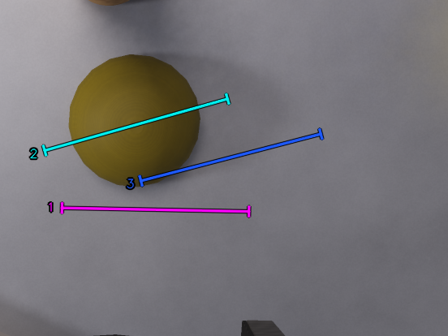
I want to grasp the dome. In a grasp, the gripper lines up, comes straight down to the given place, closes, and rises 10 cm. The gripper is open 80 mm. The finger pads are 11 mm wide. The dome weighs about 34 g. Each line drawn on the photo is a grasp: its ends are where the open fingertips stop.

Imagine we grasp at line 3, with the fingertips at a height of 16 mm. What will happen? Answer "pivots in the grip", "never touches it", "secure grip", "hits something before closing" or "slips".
hits something before closing
